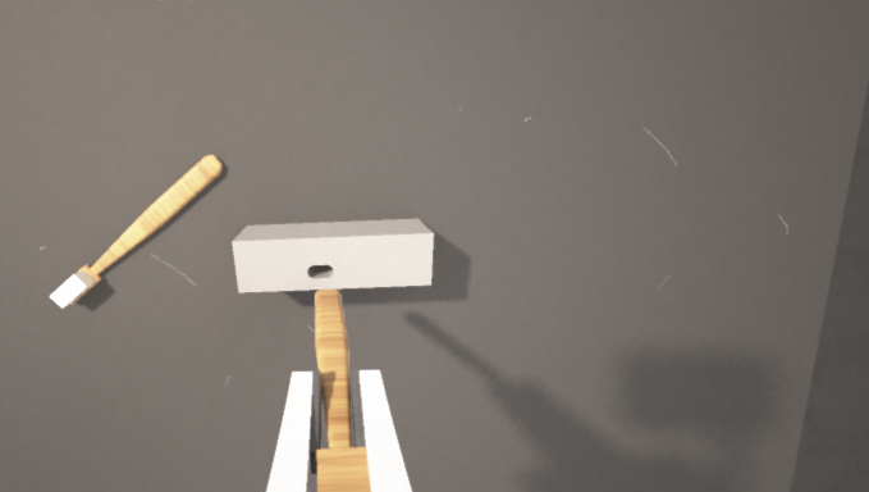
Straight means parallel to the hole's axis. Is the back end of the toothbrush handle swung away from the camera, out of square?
Yes

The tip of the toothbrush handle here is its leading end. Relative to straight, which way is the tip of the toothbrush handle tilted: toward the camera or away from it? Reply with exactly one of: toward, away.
toward

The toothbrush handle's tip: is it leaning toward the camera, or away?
toward

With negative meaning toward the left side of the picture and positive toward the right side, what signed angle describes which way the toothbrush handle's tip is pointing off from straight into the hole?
-2°

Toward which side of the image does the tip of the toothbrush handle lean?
Left

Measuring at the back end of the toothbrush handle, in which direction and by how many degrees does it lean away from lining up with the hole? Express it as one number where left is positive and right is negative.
-2°

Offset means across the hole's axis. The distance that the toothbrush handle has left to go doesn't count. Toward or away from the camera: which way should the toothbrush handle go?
Toward the camera

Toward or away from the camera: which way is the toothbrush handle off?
Away from the camera

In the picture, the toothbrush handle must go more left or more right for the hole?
More left

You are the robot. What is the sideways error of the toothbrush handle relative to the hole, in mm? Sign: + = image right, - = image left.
+4 mm

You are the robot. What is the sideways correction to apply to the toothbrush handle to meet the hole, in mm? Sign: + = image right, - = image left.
-4 mm
